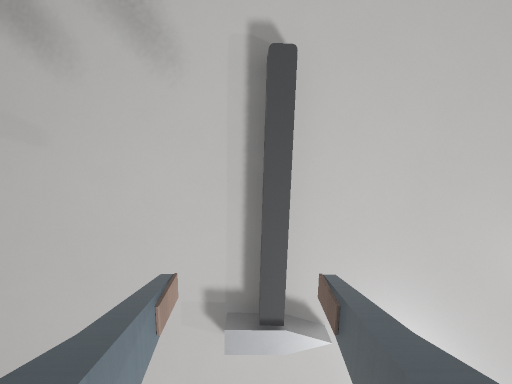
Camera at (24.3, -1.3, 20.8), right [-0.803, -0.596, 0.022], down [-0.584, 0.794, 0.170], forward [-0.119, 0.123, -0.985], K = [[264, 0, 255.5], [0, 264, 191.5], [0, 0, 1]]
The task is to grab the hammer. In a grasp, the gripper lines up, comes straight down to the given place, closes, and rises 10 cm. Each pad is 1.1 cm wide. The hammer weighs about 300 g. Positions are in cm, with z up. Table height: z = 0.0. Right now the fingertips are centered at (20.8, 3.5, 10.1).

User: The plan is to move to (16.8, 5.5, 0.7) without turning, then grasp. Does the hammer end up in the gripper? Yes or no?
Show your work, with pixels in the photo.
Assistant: Open fingertips: (236, 270) and (311, 270)
Their height above the table: 0.7 cm
Way in: clear.
The fingers overlap it by 0.9 cm from their tips.
Width at the pads: 1.9 cm
Once gripped, the pads press on it head-on.
Weight: about 300 g
Center of mass: (268, 315), 3.8 cm horizontally from the middle of where it's gripped
The pads can hold that.
Answer: Yes
